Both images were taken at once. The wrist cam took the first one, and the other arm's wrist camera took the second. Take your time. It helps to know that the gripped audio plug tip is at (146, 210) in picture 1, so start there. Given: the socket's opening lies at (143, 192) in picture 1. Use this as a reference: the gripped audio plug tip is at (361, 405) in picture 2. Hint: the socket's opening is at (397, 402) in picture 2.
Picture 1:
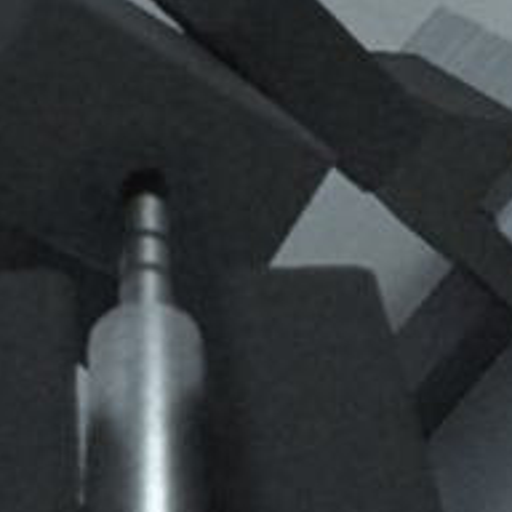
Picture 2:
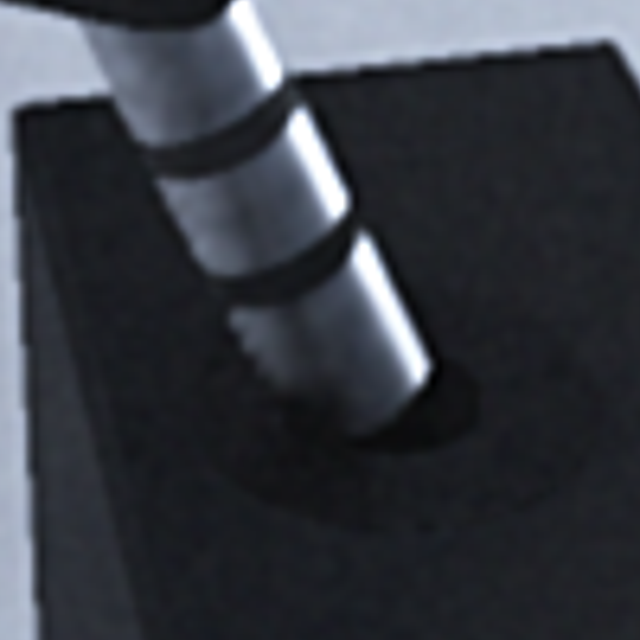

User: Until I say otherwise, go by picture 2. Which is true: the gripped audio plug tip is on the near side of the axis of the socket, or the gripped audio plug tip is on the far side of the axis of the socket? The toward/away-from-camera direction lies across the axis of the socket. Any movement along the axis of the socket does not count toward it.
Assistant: near side
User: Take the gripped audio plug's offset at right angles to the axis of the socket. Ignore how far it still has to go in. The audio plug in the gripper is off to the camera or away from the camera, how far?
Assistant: To the camera, 0.9 mm.
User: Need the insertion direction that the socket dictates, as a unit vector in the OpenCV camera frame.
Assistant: [-0.02, 0.89, 0.46]
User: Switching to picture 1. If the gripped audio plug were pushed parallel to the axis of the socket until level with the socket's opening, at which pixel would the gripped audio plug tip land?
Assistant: (143, 207)
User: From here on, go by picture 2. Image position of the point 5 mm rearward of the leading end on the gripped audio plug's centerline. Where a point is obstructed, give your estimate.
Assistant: (274, 230)
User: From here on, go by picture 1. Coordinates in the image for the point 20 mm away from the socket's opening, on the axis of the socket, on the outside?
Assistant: (242, 317)
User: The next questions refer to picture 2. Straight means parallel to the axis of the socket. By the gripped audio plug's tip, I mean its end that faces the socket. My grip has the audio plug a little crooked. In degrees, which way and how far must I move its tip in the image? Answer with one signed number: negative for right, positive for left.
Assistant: 23°
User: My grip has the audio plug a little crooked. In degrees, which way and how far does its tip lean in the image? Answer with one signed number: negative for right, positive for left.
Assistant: -23°
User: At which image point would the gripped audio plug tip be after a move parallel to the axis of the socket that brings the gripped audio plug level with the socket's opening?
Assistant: (361, 426)
